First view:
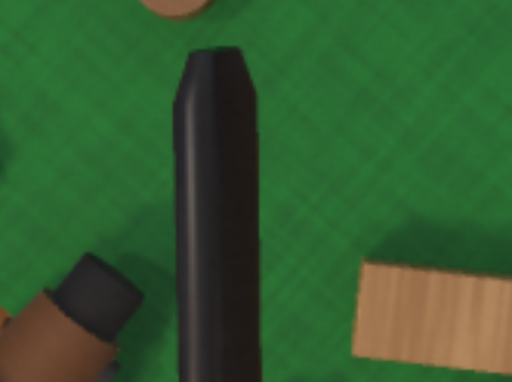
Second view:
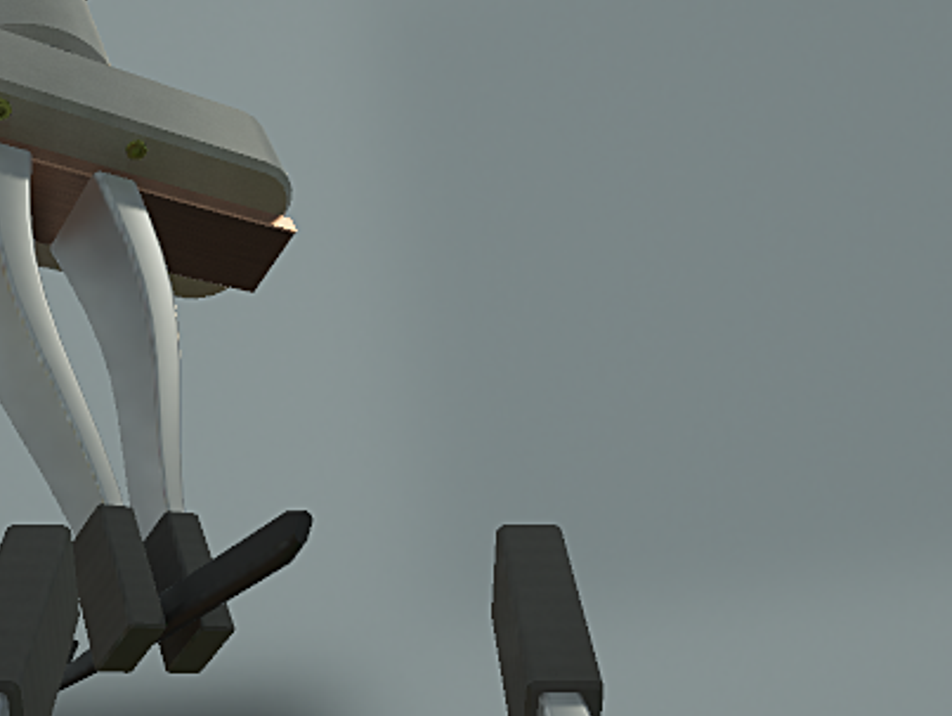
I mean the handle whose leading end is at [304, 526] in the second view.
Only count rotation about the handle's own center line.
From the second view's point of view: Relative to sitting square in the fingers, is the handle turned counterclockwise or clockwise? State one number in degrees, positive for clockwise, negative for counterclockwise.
28

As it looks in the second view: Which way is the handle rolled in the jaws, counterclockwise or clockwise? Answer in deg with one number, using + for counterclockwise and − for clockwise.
-28
